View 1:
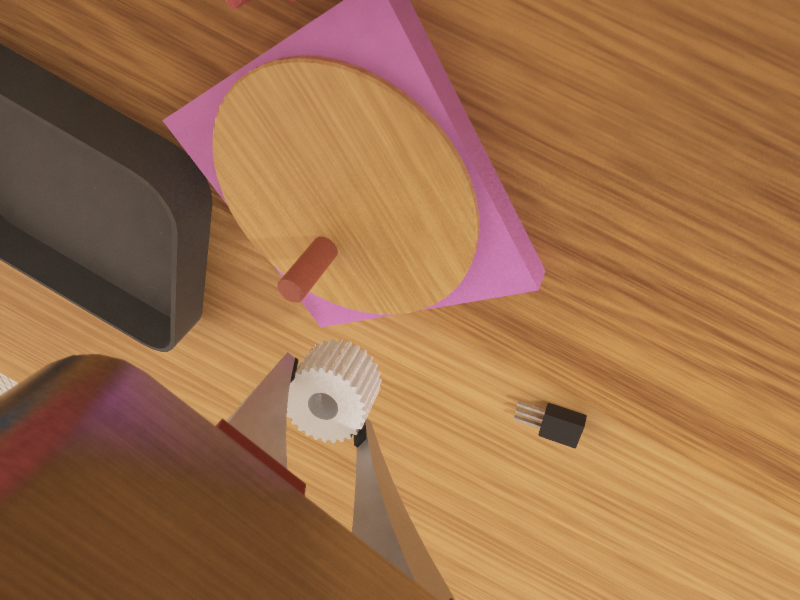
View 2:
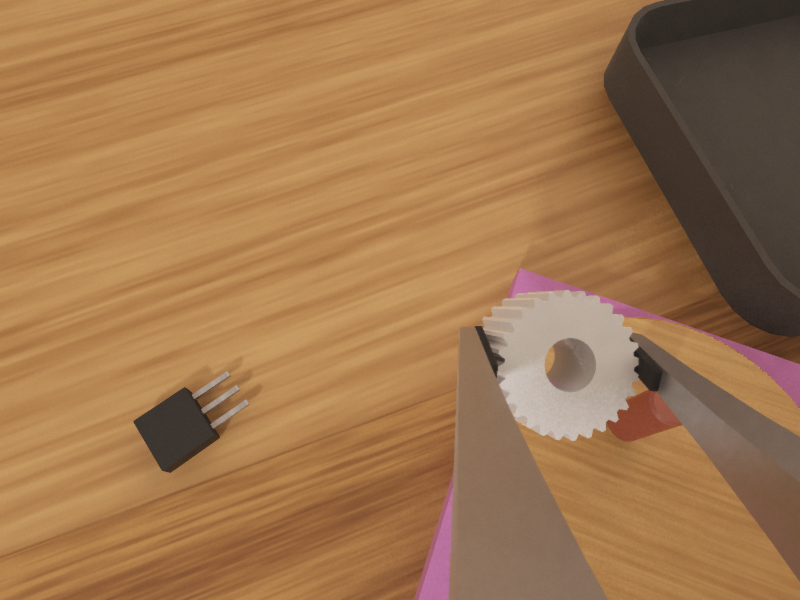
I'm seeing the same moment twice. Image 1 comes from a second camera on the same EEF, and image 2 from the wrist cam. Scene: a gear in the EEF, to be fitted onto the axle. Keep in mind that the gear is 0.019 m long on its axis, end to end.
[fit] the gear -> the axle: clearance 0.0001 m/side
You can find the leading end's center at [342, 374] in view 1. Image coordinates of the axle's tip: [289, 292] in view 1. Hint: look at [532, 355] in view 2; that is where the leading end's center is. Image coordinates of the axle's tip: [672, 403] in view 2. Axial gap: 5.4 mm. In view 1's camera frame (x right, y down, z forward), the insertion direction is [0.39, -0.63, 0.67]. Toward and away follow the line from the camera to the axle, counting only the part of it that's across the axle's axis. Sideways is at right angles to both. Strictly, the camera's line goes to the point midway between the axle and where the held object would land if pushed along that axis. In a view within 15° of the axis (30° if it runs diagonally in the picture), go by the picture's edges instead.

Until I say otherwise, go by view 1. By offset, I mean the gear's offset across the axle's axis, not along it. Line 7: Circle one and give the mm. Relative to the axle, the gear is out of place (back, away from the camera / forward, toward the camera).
Back, away from the camera, 14.4 mm

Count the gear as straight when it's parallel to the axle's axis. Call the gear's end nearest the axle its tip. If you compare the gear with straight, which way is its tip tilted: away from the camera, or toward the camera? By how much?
Away from the camera, 21.8 degrees

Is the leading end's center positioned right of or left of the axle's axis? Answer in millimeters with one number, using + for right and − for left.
30.4

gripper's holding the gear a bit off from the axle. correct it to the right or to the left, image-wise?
to the left
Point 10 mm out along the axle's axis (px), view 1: [272, 313]
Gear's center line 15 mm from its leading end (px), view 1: [327, 399]
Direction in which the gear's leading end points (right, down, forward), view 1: [0.23, -0.38, 0.90]
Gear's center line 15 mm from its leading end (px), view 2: [561, 362]
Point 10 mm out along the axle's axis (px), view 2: [696, 393]
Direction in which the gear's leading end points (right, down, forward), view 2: [-0.13, 0.03, 0.99]
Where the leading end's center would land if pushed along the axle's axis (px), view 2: [526, 362]
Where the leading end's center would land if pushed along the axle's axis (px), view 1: [349, 363]

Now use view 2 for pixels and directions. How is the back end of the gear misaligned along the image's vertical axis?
Tilted down

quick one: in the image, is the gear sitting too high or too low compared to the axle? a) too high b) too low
a
